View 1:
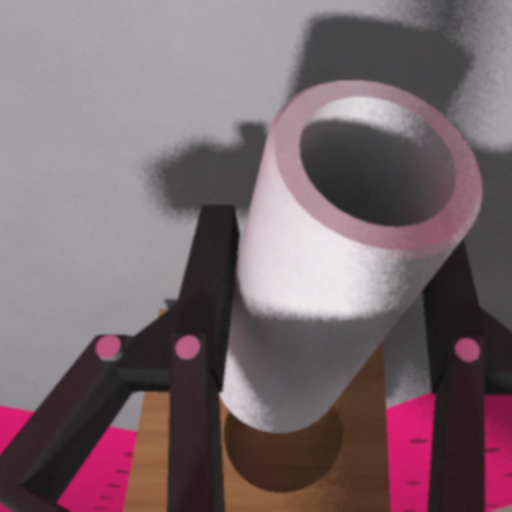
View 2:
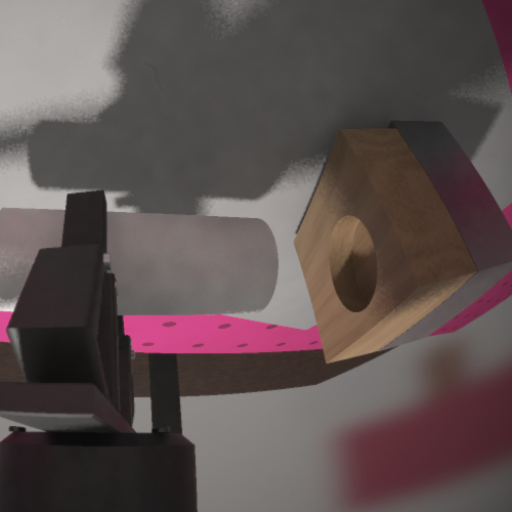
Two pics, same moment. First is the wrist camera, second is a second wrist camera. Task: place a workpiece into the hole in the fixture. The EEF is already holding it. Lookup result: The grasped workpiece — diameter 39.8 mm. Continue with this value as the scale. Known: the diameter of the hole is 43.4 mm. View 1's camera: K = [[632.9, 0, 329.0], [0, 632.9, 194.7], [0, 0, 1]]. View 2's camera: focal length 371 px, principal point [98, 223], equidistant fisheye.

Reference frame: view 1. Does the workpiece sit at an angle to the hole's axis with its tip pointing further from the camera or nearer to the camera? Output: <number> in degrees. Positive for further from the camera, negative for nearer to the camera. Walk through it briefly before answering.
Tip at [278, 365]
50 mm back along its center line: [313, 293]
If it were straight, that would be at [266, 289]
The difference has a component of 9.9 px nearer to the camera
At about 3.69 px/mm, that's 9.9 / 3.69 = 2.7 mm
Its back end leans asin(2.7 / 50) = 3° that way, so its tip points further from the camera
So: 3
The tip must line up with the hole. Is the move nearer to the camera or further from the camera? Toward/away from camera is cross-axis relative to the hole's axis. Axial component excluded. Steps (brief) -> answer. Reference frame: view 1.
View 1: tip at [278, 365], hole at [284, 427]
View 2: tip at [254, 265], hole at [350, 264]
Let g be the gap along the axis, d the offset away from view 1's camera, and s the offset to the right in view 1
s ≈ 1.7 mm
In view 1 it looks 17.9 mm out along the axis: 0.28 g + 0.96 d - 0.01 s = 17.9
In view 2 it looks 40.9 mm out along the axis: 0.86 g + 0.32 d - 0.4 s = 40.9
Solving: g = 46.4 mm, d = 5.1 mm
So: Nearer
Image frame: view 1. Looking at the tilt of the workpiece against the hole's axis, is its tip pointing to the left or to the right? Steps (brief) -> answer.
Tip at [278, 365]
50 mm back along its center line: [313, 293]
If it were straight, that would be at [266, 289]
The difference has a component of 45.7 px to the right
At about 4.13 px/mm, that's 45.7 / 4.13 = 11.1 mm
Its back end leans asin(11.1 / 50) = 13° that way, so its tip points to the left
So: Left
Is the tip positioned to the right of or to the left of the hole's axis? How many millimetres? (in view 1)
1.7 mm right
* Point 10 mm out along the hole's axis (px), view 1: [282, 419]
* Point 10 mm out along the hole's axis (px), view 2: [332, 267]
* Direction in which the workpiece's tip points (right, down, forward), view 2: [1.00, 0.04, 0.06]
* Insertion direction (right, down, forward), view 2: [0.99, -0.09, -0.12]
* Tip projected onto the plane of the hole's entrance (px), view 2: [347, 253]
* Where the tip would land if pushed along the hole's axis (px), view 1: [286, 412]
